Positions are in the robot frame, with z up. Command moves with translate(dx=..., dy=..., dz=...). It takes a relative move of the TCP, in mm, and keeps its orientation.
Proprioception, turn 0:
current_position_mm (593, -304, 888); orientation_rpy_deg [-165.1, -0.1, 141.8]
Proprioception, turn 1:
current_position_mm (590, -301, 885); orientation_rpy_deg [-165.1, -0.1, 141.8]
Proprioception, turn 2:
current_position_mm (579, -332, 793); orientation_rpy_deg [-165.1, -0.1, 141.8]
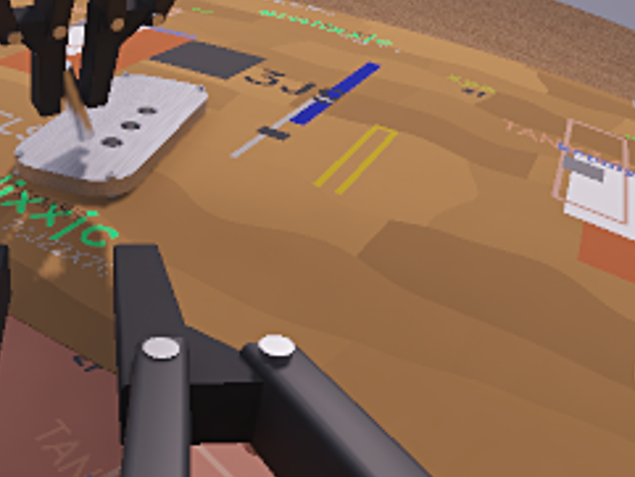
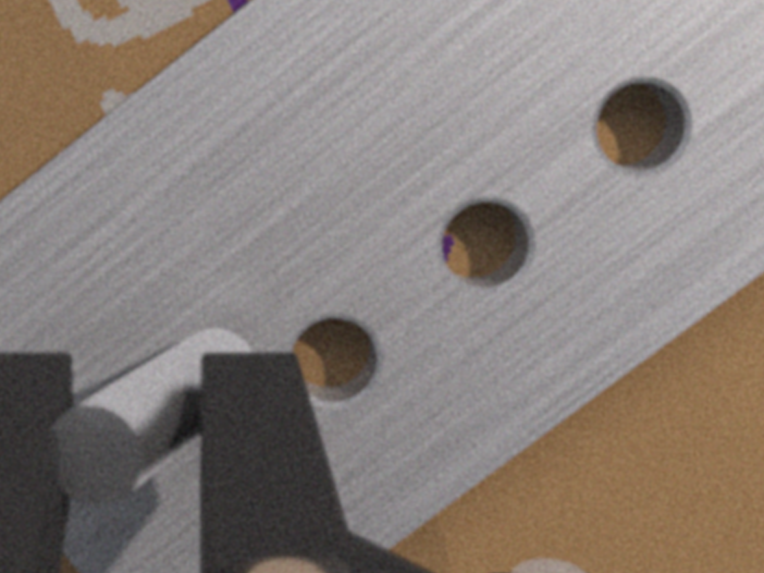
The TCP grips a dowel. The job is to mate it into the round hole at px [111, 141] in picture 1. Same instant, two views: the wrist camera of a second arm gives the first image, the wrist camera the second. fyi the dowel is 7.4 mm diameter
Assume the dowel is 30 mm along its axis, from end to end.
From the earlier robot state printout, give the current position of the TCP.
(579, -332, 793)
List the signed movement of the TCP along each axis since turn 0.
(-14, -28, -95)
